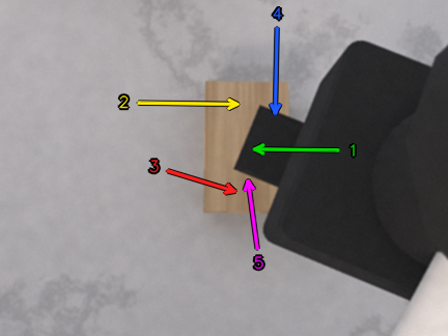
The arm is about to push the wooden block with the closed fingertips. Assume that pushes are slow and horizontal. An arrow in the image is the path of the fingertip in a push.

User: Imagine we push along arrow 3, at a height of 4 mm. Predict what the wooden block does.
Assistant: It slides, and turns counterclockwise by about 30° (seen from above).
